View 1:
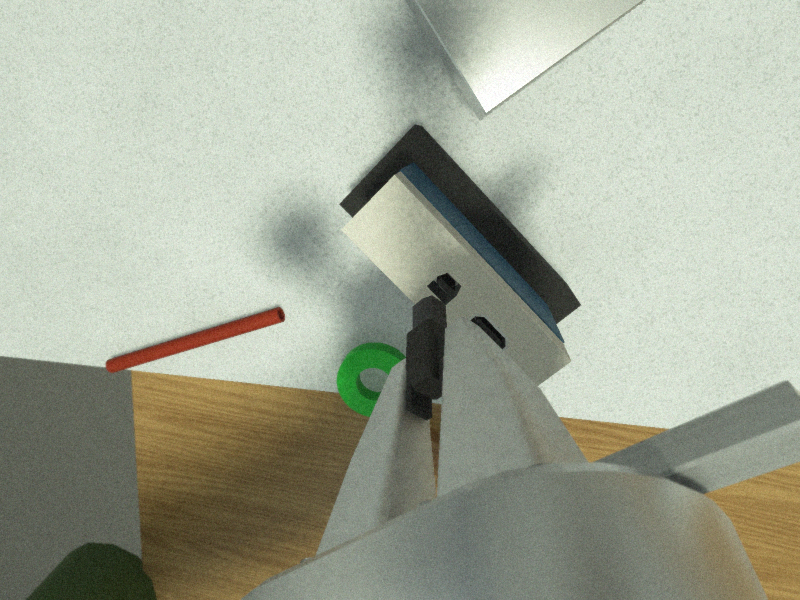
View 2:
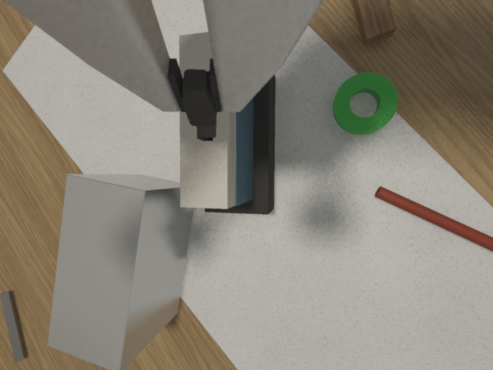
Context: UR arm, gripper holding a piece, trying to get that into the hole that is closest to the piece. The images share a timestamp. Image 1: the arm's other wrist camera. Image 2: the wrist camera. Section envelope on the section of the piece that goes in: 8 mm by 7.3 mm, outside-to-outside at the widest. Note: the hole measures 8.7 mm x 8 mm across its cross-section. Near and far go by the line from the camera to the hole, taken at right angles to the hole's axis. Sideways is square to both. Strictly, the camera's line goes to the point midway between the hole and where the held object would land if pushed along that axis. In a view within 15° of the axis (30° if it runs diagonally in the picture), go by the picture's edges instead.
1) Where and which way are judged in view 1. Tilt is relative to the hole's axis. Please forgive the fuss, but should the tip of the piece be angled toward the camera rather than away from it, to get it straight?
No
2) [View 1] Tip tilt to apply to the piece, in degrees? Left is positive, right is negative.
-8.4°
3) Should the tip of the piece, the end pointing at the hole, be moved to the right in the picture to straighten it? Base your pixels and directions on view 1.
Yes
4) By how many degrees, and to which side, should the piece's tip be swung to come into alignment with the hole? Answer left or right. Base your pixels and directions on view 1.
8.4 degrees, right
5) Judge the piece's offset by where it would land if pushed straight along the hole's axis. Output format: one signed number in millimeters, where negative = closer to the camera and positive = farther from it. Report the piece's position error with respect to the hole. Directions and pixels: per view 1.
4
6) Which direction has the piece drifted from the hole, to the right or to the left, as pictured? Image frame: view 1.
It has drifted to the left.
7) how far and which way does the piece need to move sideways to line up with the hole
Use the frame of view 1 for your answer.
4 mm right
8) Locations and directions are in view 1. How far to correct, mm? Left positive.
-4 mm
